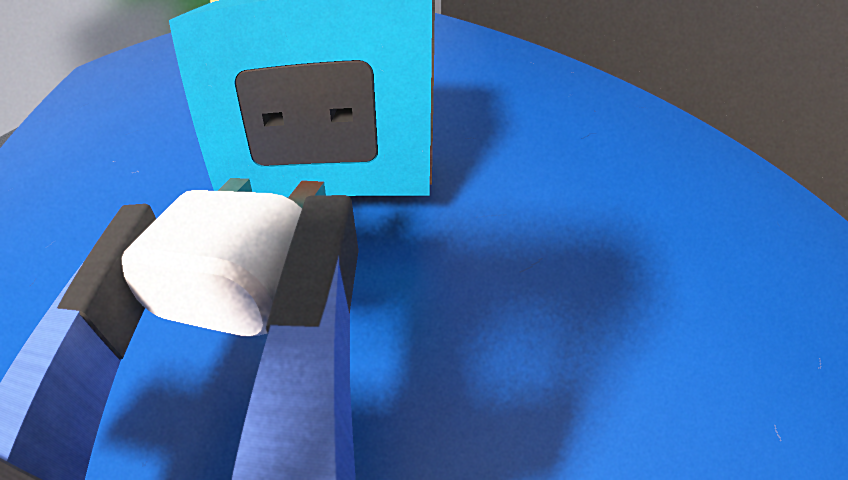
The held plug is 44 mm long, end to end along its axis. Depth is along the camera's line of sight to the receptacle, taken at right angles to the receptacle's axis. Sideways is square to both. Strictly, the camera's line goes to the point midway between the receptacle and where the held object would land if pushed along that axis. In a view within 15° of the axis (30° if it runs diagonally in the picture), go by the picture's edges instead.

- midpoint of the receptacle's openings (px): (306, 117)
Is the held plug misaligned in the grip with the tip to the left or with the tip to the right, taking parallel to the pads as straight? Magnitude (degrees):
8° right
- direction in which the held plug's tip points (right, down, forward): [0.15, -0.61, 0.78]
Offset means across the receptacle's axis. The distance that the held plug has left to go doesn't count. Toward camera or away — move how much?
8 mm toward the camera.
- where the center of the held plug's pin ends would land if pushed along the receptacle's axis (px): (299, 140)
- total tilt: 9°
